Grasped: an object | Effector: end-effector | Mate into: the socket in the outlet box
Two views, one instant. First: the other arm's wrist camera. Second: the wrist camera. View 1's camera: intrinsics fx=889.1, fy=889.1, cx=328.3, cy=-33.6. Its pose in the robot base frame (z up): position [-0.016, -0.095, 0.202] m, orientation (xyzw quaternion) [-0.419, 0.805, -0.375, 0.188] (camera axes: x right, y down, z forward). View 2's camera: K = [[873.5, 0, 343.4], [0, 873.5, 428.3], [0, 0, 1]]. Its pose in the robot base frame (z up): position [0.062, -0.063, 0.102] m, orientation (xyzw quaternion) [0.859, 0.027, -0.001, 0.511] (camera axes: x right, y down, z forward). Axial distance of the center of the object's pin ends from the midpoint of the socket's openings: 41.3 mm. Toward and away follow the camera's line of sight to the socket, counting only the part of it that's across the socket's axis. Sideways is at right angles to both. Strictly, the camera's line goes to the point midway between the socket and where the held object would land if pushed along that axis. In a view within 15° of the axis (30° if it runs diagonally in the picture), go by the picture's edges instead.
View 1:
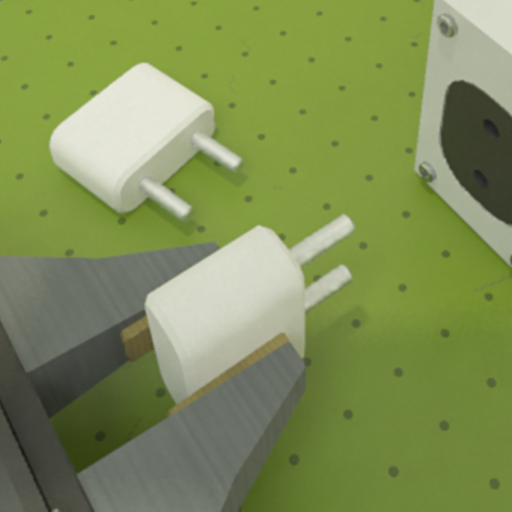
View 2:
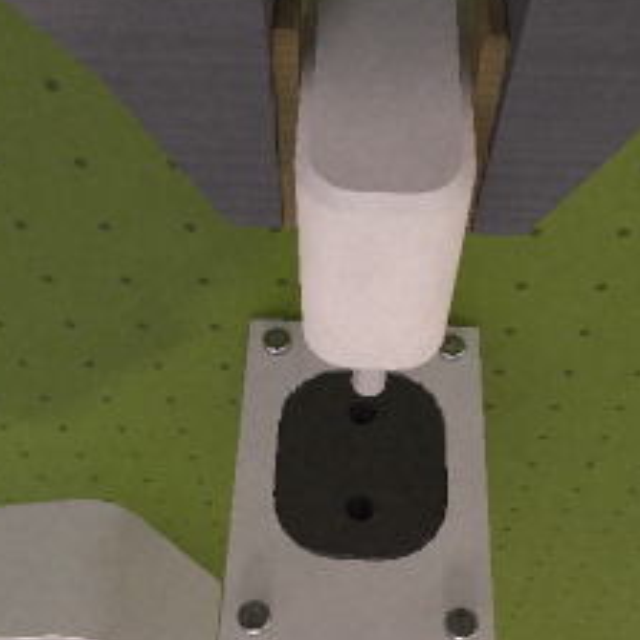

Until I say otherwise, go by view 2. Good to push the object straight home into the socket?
Yes. It's lined up and straight, so push it straight in.
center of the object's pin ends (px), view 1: (348,248)
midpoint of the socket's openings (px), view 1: (485,155)
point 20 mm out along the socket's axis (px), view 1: (422,197)
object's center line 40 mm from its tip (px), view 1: (186,358)
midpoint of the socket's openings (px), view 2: (361,459)
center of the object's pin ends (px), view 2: (369,325)
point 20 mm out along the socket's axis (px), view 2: (365,402)
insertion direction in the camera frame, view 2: [-0.02, 0.48, 0.88]
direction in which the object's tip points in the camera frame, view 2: [-0.01, 0.48, 0.88]
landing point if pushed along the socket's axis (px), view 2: (360,459)
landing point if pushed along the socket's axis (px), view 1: (486,155)
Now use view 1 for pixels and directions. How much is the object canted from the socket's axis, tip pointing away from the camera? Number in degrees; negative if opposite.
0
